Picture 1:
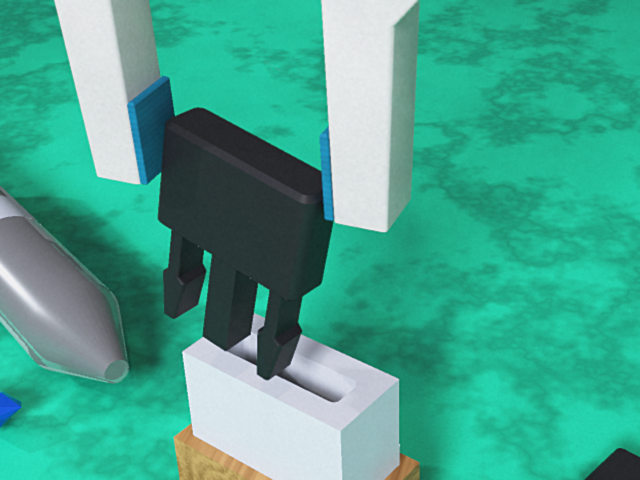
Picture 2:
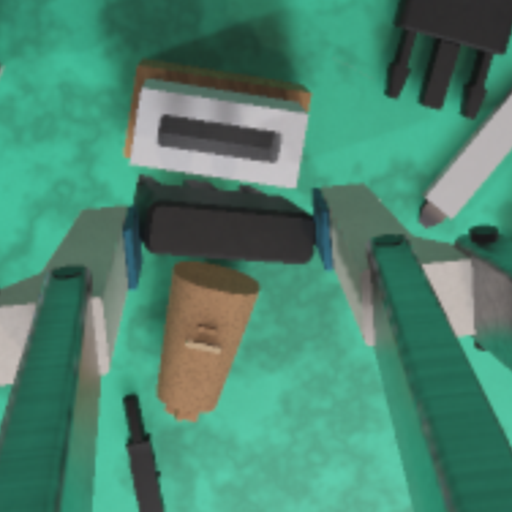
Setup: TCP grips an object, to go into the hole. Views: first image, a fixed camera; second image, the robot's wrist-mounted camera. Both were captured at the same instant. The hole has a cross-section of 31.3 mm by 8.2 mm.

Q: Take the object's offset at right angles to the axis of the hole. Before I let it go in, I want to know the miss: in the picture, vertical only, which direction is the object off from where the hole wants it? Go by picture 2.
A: Down

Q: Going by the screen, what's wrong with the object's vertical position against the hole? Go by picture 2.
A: It's low

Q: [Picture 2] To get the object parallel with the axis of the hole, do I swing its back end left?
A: Yes

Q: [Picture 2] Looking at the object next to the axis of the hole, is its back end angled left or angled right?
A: Right

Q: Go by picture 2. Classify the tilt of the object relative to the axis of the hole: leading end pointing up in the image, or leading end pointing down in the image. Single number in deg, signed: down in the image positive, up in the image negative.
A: 3

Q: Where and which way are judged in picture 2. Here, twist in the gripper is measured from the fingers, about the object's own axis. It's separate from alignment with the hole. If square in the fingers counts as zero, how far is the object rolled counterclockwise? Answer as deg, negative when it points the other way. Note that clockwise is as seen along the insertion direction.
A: -13

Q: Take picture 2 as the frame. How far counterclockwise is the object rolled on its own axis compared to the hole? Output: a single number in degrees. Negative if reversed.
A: 1

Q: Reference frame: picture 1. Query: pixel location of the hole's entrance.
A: (288, 365)

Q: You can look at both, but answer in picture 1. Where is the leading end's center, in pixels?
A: (226, 337)

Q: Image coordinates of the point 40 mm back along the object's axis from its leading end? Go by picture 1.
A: (249, 164)

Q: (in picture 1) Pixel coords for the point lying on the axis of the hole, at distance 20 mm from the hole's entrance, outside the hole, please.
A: (282, 285)

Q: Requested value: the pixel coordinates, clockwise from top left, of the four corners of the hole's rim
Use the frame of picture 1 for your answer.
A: (219, 348), (245, 329), (360, 383), (335, 404)

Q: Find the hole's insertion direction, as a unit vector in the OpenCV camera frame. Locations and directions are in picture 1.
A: [0.04, 0.85, 0.53]

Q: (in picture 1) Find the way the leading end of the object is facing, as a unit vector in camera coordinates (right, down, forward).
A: [-0.15, 0.81, 0.57]

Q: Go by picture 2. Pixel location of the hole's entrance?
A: (219, 139)

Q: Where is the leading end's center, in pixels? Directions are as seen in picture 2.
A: (193, 195)

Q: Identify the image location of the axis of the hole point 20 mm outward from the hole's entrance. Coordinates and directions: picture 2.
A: (221, 153)

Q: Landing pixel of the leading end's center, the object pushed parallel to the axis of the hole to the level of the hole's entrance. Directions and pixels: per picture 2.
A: (193, 183)

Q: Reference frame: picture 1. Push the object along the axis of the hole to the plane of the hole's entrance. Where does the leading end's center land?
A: (231, 387)
